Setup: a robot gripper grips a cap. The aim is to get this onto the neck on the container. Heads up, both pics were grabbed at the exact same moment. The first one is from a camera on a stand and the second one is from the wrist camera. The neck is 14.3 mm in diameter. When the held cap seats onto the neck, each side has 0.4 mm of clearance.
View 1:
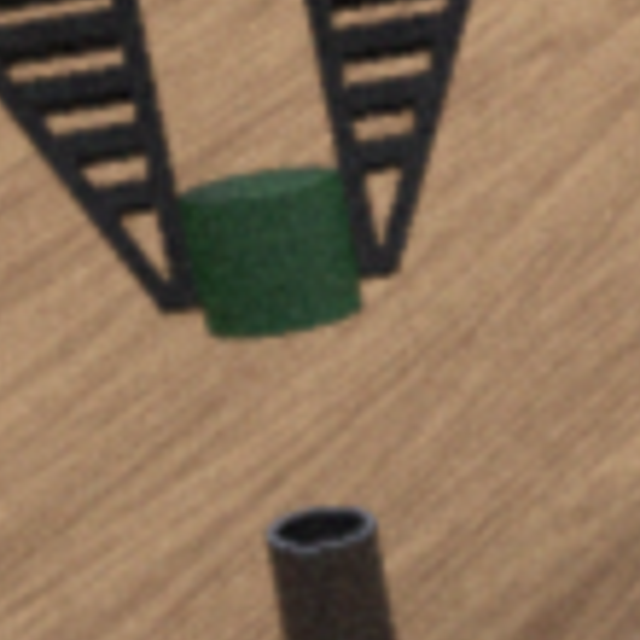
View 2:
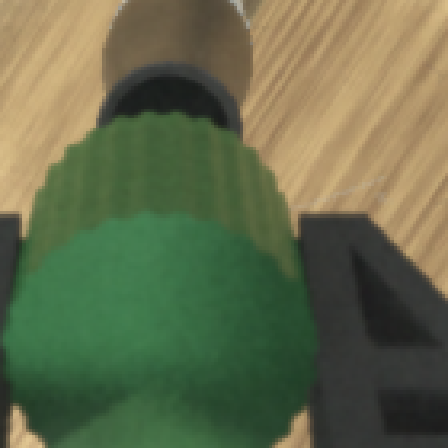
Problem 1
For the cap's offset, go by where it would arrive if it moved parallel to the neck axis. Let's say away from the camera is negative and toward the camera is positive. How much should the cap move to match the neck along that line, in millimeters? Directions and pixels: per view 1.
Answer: +2 mm
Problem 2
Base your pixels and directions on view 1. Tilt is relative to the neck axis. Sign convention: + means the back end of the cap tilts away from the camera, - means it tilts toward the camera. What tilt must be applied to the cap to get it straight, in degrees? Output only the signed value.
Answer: -9
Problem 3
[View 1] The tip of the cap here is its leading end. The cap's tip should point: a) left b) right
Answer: a
